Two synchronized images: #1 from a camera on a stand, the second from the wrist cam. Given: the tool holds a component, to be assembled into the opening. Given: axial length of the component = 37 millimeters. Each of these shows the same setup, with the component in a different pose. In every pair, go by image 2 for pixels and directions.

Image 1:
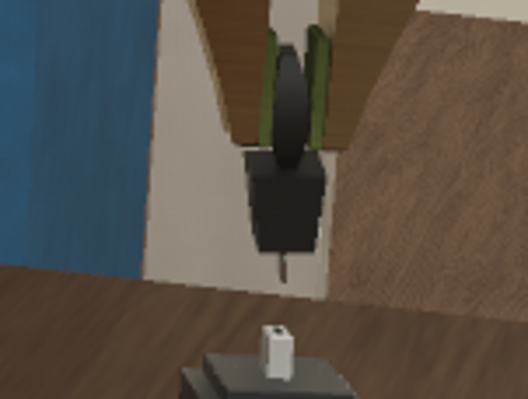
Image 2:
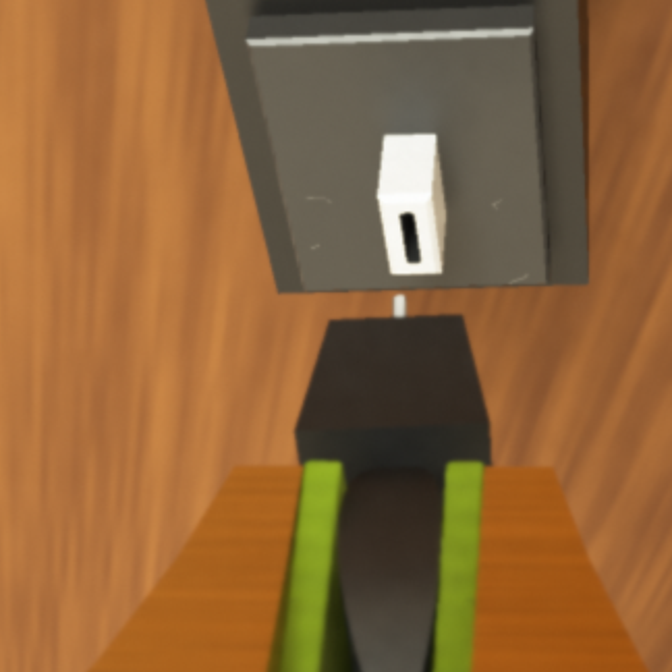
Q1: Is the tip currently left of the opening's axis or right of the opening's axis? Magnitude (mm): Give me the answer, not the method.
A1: 0.1 mm left
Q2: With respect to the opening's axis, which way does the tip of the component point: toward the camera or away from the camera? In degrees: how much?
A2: 10° away
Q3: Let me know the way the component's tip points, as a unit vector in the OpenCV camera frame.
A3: [-0.05, -0.72, 0.69]

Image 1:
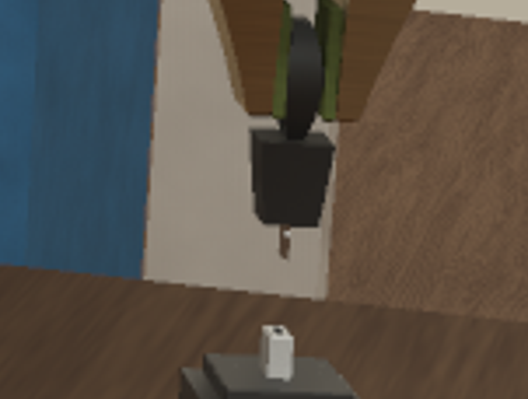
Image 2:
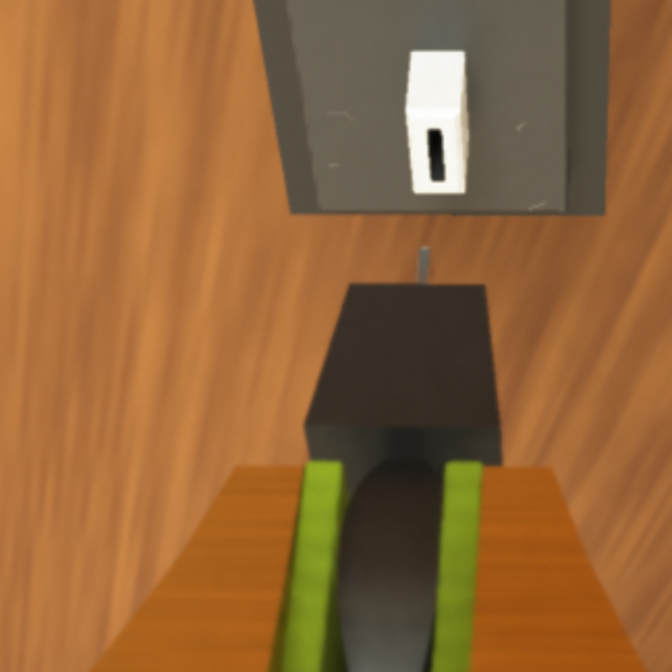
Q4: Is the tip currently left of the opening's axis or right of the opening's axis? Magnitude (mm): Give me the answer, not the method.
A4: 0.0 mm
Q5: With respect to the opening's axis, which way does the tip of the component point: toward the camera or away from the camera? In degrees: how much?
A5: 0°
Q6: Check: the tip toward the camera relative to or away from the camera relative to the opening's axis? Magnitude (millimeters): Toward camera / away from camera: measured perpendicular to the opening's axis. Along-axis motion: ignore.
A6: 0.0 mm
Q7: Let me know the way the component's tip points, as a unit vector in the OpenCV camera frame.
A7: [0.02, -0.83, 0.56]

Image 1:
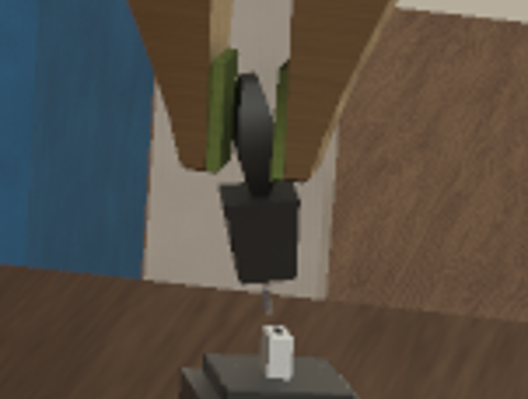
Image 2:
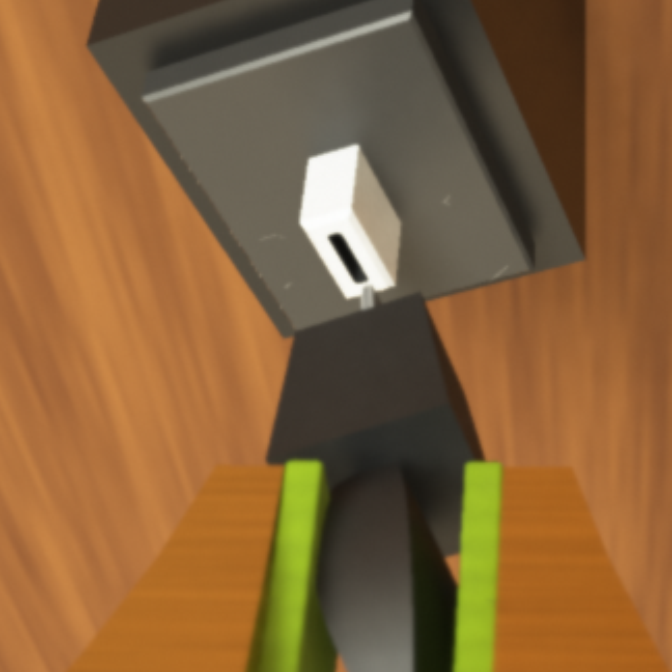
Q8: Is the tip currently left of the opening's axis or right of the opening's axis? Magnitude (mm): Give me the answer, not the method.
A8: 2.4 mm right
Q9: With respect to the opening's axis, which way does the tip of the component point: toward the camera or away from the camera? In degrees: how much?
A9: 8° away
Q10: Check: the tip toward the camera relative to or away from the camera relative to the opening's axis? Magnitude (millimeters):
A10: 1.5 mm away
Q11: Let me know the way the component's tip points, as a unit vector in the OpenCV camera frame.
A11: [-0.11, -0.75, 0.65]

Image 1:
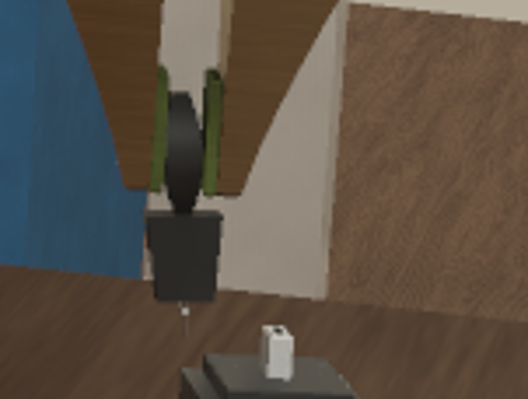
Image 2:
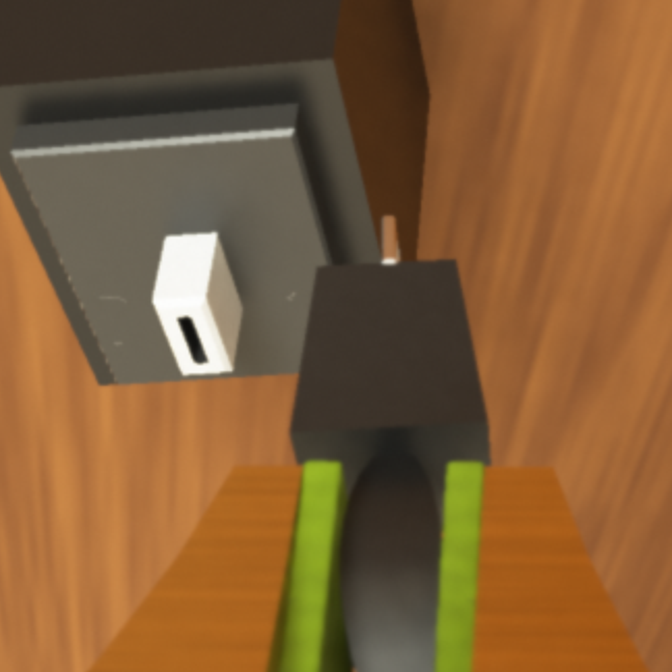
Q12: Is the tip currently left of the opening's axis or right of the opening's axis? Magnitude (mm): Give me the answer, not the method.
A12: 12.1 mm right
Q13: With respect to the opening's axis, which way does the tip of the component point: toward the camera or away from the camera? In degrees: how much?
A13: 6° toward
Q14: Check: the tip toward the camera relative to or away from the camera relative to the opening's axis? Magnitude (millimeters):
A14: 13.0 mm toward
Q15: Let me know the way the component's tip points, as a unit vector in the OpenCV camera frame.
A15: [-0.06, -0.89, 0.44]

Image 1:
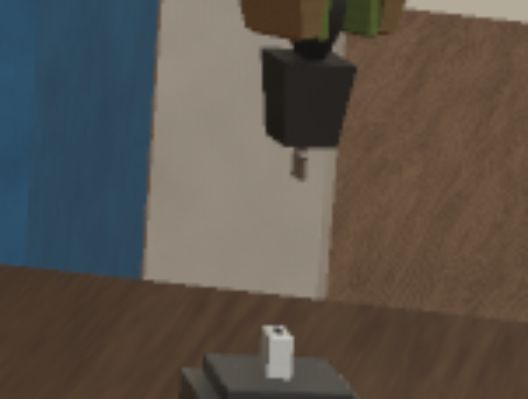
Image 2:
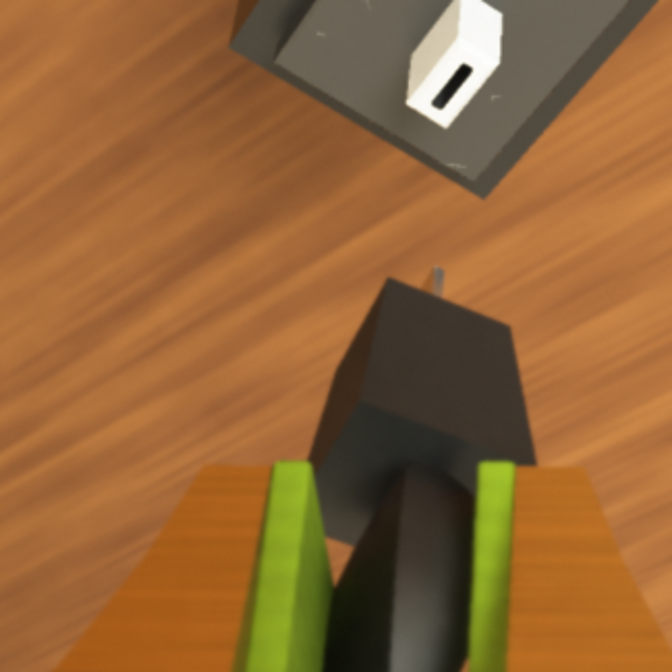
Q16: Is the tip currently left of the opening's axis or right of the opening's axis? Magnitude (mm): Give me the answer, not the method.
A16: 0.6 mm left
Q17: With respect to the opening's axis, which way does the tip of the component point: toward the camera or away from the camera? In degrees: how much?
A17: 1° away
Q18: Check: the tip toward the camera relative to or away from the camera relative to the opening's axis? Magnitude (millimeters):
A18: 1.2 mm toward
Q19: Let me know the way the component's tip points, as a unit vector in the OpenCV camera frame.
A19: [0.01, -0.80, 0.61]
